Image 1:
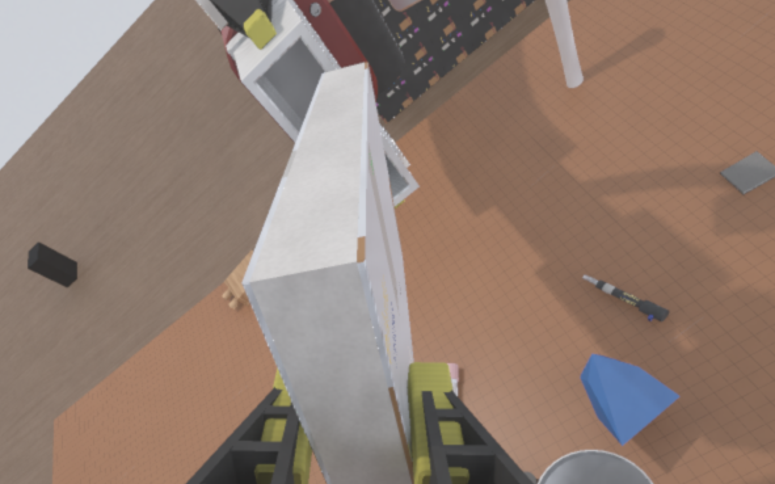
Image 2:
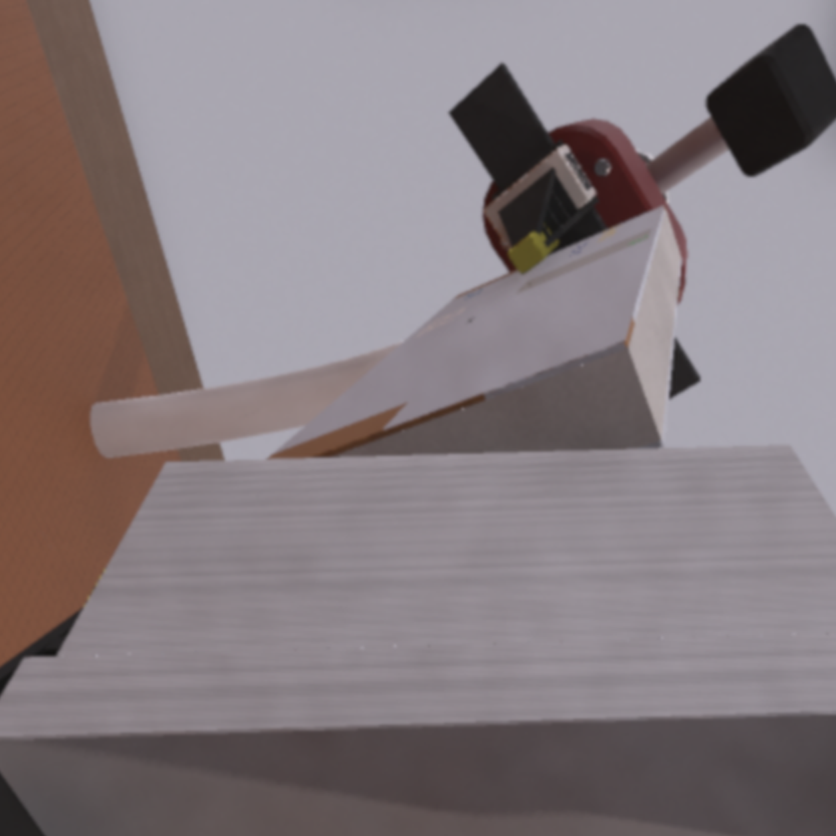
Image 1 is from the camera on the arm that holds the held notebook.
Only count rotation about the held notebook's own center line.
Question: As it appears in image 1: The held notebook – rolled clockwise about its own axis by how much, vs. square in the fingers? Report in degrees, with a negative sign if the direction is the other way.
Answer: -12.8
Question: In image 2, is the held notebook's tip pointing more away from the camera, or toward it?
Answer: Toward
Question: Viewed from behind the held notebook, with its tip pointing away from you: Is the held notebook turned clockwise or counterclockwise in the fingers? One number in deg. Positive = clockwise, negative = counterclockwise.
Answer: -12.8
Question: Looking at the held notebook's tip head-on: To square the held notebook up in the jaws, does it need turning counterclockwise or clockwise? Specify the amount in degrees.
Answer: 12.8° counterclockwise
